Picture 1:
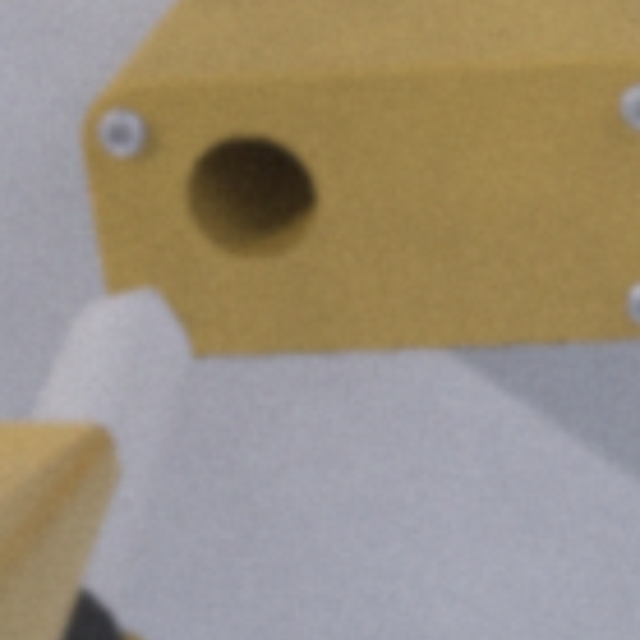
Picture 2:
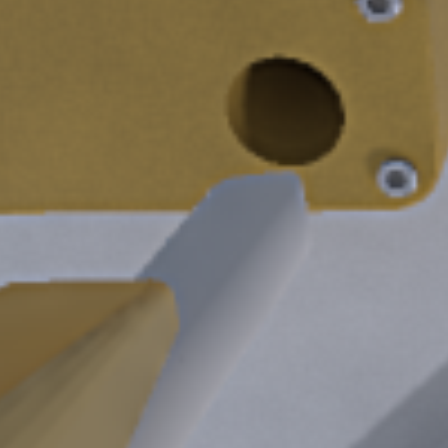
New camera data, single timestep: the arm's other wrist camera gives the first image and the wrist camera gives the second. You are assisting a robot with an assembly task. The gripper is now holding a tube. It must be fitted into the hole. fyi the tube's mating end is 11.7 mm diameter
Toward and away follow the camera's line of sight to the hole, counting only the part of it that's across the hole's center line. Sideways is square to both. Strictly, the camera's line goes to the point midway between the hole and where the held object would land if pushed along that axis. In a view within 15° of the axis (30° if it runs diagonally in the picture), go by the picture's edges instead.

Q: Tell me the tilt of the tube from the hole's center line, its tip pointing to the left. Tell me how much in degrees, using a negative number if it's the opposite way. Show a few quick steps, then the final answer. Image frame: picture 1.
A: Tip at (148, 302)
20 mm back along its center line: (110, 405)
If it were straight, that would be at (98, 403)
The difference has a component of 12.1 px to the right
At about 11.44 px/mm, that's 12.1 / 11.44 = 1.1 mm
Its tail end leans asin(1.1 / 20) = 3° that way, so its tip points to the left
Answer: +3

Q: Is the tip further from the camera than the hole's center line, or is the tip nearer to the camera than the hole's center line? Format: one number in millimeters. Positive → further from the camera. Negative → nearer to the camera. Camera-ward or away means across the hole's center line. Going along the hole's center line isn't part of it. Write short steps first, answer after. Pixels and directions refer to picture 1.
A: Picture 1: tip at (148, 302), hole at (251, 197)
Picture 2: tip at (288, 183), hole at (285, 112)
Let g be the gap along the axis, d the offset away from picture 1's camera, and s the offset to the right in picture 1
s ≈ -5.2 mm
In picture 1 it looks 13.5 mm out along the axis: 0.42 g + 0.91 d + 0.03 s = 13.5
In picture 2 it looks 6.2 mm out along the axis: 0.47 g - 0.87 d + 0.11 s = 6.2
Solving: g = 22.8 mm, d = 4.5 mm
Answer: +4.5

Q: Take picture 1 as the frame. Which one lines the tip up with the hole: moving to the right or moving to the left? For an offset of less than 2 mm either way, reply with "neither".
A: right

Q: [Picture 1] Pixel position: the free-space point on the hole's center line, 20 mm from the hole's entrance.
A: (217, 275)

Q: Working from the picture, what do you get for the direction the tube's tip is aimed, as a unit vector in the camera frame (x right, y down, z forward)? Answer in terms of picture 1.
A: [-0.10, -0.40, 0.91]

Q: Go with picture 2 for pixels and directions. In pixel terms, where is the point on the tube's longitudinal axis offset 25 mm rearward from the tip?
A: (200, 301)

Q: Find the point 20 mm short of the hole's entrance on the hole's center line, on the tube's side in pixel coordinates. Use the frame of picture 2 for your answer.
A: (236, 183)

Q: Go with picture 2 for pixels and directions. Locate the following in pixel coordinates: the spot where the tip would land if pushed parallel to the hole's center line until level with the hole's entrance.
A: (338, 101)

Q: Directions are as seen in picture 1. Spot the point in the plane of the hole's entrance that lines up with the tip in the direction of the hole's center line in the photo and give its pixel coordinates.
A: (193, 211)
